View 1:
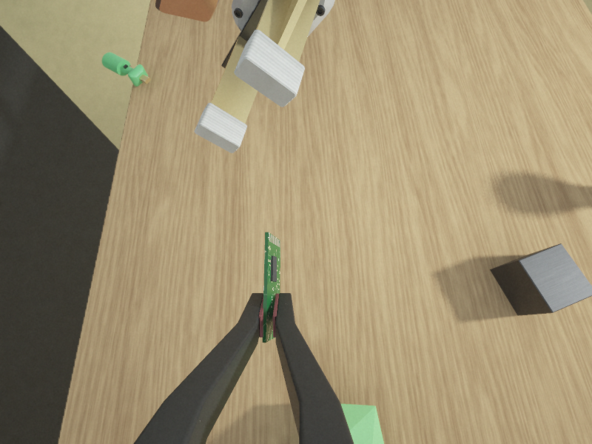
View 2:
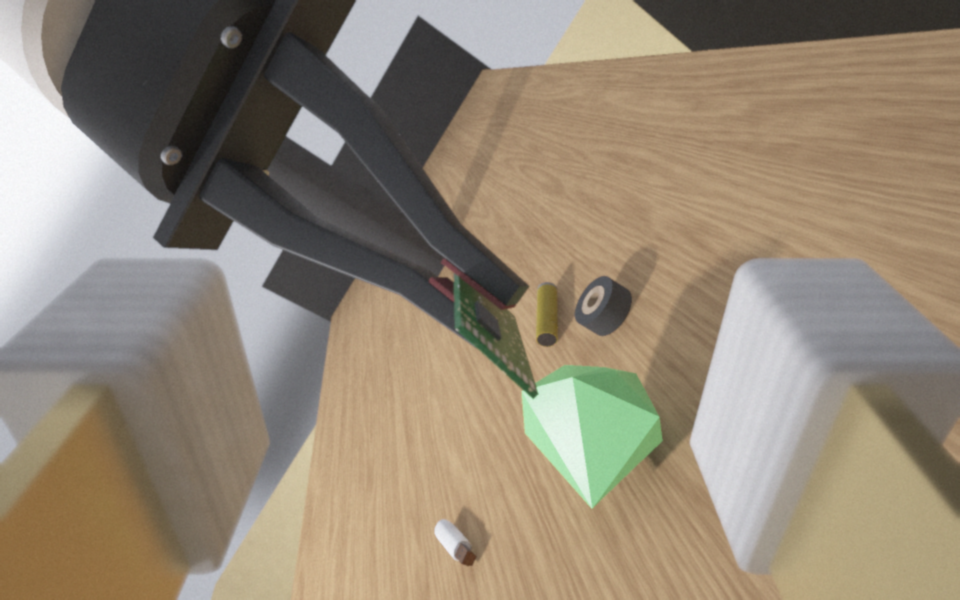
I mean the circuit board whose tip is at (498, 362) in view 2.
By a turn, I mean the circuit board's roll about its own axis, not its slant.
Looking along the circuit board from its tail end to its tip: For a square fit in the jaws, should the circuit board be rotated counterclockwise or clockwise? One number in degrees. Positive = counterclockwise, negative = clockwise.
-11

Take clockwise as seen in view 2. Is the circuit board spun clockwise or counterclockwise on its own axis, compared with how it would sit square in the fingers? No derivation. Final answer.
clockwise

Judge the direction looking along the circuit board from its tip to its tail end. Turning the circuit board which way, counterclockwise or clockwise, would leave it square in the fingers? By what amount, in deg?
11 degrees counterclockwise
